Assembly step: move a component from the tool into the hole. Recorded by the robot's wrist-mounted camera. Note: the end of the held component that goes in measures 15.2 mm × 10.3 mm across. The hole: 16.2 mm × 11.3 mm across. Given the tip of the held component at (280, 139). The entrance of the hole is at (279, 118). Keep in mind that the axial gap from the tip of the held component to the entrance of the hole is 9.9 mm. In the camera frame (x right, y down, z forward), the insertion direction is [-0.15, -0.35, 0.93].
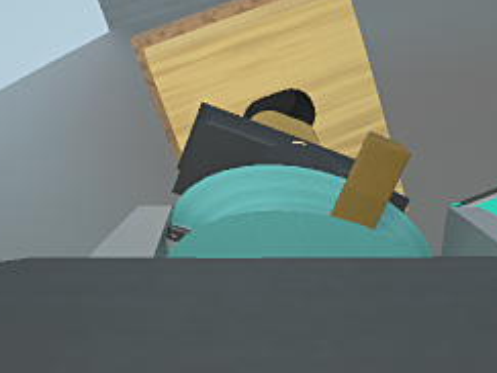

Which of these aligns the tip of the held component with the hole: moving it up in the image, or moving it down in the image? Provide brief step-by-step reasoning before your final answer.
Leading end at (280, 139), hole at (279, 118)
Gap along the axis ≈ 9.9 mm
Pushed straight in, it lands at (270, 127)
Its miss has a component of 8.7 px down in the image
Scale that way ≈ 4.58 px/mm
Offset = 8.7 / 4.58 = 1.9 mm
So: Up

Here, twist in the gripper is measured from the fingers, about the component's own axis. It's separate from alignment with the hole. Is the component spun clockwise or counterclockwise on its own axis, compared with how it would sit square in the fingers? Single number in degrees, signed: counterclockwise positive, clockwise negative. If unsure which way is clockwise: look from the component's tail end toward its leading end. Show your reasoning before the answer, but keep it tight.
Across its leading end, its midline runs from (247, 126) to (313, 151)
Square in the fingers, that would run from (245, 139) to (316, 139)
So it's rolled about 21° clockwise
So: -21

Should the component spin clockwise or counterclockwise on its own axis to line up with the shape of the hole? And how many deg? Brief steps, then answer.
Across its leading end, its midline runs from (247, 126) to (313, 151)
Matched to the hole, that would run from (246, 149) to (314, 128)
So it's rolled about 39° clockwise
So: 39 degrees counterclockwise

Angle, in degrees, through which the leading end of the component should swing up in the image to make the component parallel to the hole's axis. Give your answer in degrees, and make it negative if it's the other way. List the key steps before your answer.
Leading end at (280, 139)
50 mm back along its center line: (304, 250)
If it were straight, that would be at (359, 230)
The difference has a component of 18.2 px down in the image
At about 6.77 px/mm, that's 18.2 / 6.77 = 2.7 mm
Its tail end leans asin(2.7 / 50) = 3° that way, so its leading end points up in the image
So: -3

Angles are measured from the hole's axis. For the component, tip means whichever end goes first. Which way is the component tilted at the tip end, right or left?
Right
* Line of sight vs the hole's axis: 18 degrees
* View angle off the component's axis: 18 degrees
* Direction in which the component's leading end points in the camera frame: [0.00, -0.40, 0.92]
